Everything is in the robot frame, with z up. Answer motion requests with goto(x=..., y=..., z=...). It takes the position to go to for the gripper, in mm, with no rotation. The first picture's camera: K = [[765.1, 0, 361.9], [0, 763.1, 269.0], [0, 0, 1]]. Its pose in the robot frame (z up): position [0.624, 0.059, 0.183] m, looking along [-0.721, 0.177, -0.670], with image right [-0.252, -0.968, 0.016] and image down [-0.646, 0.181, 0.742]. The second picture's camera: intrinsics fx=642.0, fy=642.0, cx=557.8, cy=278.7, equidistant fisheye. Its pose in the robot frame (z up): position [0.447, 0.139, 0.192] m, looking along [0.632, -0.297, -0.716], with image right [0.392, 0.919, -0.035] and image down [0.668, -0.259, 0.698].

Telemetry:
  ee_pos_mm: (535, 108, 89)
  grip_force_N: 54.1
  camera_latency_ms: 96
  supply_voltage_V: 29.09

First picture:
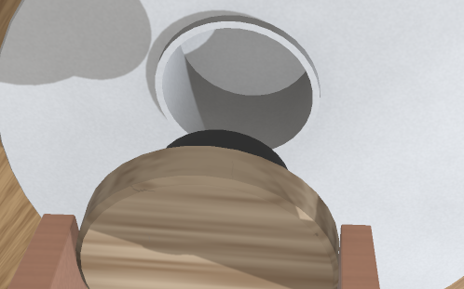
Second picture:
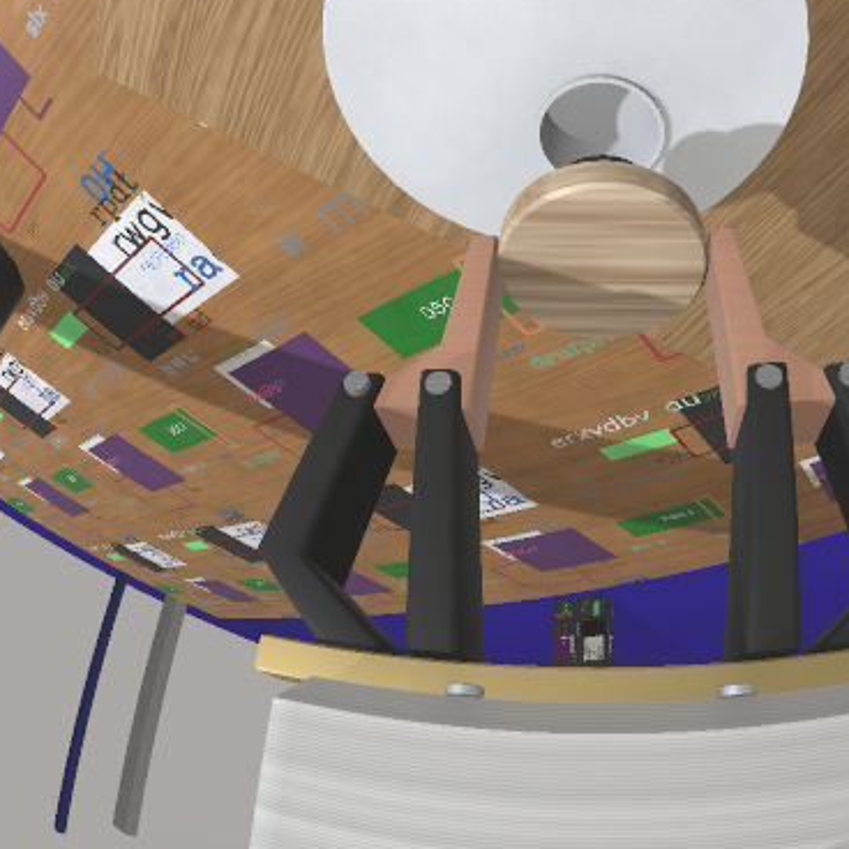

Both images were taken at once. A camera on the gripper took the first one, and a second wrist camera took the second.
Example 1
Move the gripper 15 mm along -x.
goto(x=520, y=108, z=89)
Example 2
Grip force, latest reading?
54.1 N
